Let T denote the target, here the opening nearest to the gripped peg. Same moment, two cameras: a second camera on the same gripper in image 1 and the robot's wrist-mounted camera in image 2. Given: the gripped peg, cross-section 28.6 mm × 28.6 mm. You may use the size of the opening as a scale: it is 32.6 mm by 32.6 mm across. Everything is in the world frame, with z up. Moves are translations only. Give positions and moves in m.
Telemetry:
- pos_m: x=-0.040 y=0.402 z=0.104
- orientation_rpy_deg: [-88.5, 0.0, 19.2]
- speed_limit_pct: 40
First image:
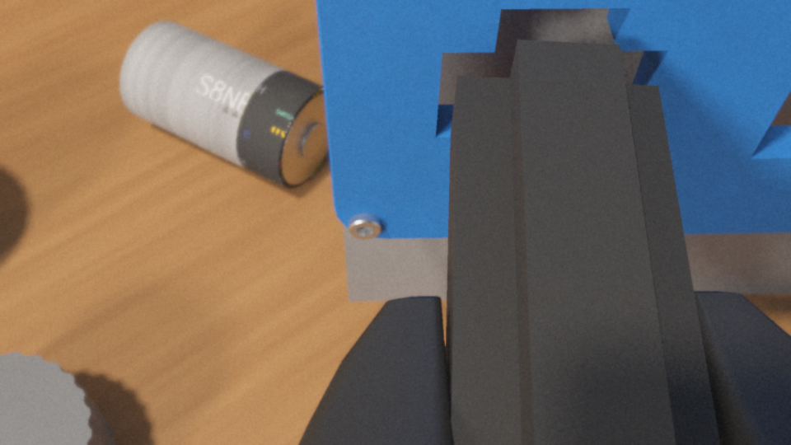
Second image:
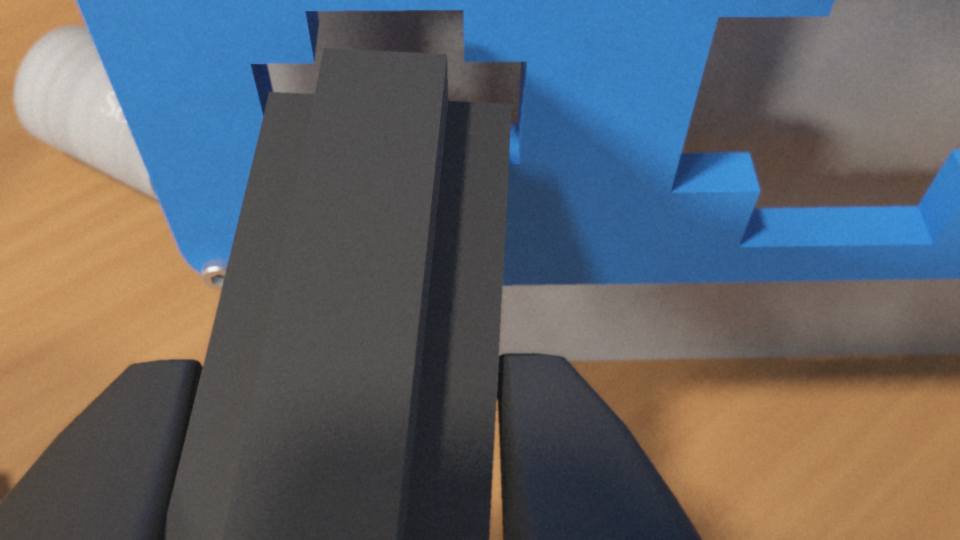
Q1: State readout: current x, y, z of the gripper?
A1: x=-0.040 y=0.402 z=0.104
